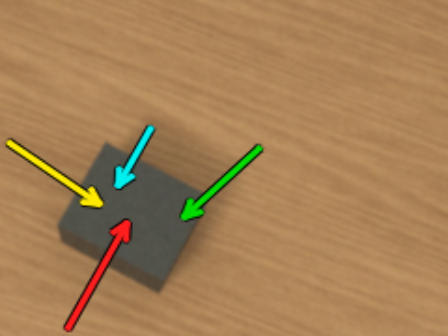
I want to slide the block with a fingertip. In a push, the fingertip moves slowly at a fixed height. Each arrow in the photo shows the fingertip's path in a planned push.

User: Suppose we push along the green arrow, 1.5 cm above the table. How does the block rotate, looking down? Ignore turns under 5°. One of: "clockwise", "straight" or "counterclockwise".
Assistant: clockwise
